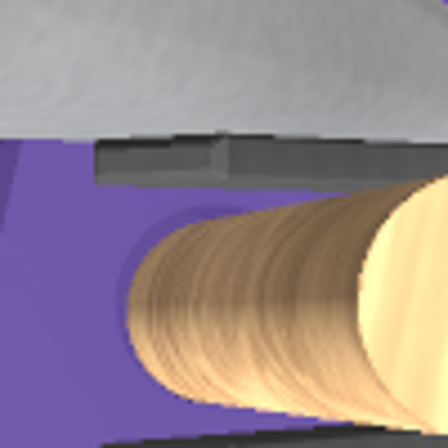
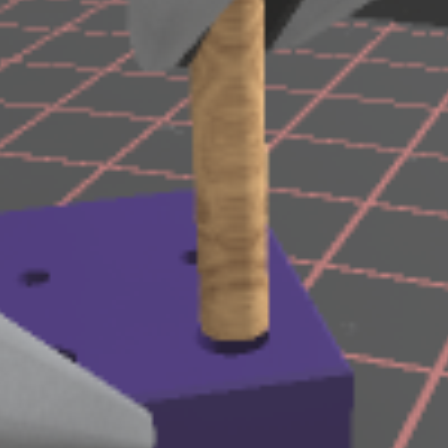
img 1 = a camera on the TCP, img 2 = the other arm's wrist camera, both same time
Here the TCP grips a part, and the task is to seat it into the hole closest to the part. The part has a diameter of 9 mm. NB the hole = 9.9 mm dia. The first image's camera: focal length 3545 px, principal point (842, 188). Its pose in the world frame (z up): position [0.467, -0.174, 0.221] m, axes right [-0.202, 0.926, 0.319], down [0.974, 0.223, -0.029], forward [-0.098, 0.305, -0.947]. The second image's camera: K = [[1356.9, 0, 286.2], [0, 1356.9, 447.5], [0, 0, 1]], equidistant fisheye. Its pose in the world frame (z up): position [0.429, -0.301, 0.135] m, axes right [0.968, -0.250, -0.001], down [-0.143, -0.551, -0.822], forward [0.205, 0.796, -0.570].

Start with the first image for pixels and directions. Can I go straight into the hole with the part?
Yes. It's lined up and straight, so guide it straight in.
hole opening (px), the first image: (216, 303)
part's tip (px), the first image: (219, 311)
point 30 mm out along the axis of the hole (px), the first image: (325, 305)
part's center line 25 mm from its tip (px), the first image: (310, 308)
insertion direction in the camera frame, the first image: [-0.32, 0.03, 0.95]
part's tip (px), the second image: (234, 324)
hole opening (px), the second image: (231, 336)
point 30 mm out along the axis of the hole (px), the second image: (227, 125)
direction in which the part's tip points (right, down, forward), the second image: [0.01, 0.82, 0.57]
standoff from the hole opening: 1.8 mm
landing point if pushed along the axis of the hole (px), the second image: (234, 336)
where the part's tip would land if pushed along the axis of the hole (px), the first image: (213, 311)

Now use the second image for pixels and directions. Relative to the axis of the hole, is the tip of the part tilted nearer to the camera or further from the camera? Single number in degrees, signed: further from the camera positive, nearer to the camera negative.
0
